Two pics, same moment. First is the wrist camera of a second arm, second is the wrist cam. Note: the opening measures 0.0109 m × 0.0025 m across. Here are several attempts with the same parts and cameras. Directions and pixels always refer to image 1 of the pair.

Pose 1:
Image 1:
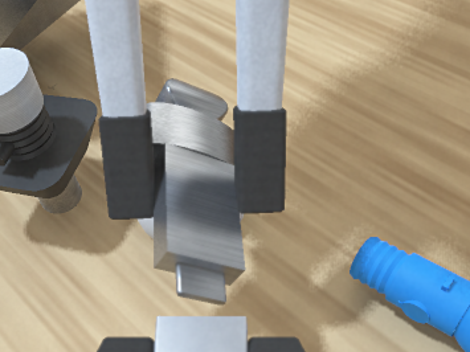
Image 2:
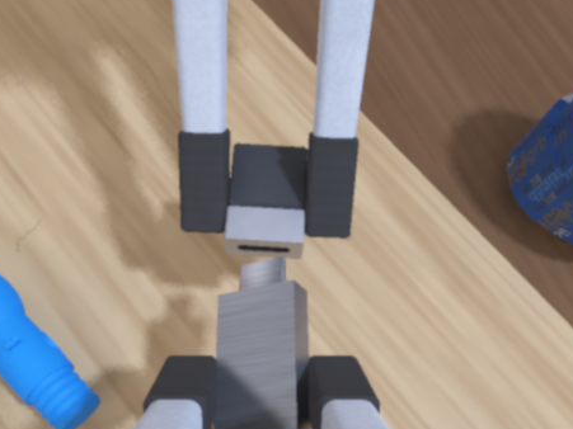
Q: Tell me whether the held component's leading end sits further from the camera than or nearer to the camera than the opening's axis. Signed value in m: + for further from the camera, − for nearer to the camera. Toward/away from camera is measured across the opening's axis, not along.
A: -0.0024

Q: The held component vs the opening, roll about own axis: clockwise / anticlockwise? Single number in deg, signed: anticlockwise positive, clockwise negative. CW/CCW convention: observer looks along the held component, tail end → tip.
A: 28
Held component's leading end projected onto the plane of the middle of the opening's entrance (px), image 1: (201, 319)
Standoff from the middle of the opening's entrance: 0.0043 m

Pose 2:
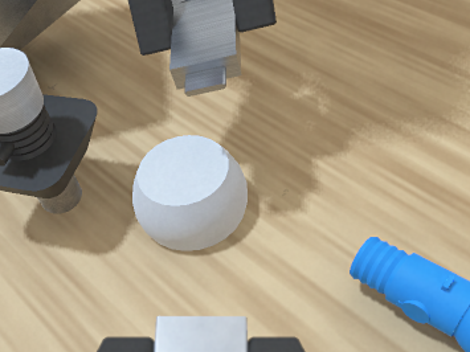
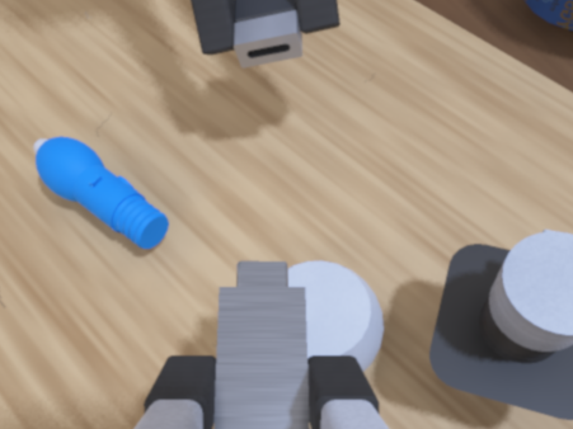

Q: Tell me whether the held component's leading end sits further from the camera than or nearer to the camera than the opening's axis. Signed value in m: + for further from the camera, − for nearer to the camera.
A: -0.0037

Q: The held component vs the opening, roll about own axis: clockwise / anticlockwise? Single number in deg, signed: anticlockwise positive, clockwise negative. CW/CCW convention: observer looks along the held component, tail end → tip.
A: -15
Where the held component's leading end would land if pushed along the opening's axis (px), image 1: (202, 316)
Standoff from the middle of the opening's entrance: 0.0598 m

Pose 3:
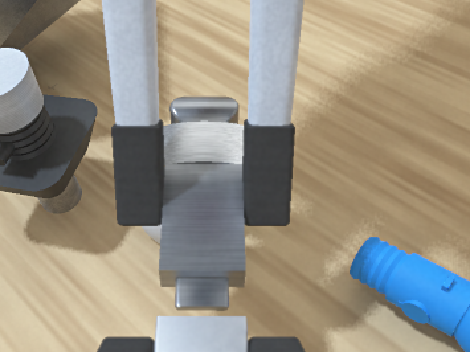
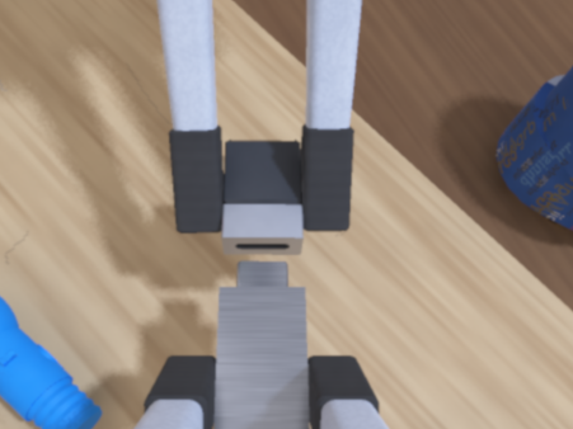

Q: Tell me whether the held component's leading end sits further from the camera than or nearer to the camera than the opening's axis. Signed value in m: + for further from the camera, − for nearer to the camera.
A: 0.0000

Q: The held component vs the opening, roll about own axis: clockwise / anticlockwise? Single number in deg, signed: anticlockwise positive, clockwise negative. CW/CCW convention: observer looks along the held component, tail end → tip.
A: 0
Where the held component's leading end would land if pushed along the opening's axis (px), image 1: (201, 326)
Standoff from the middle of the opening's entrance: 0.0037 m
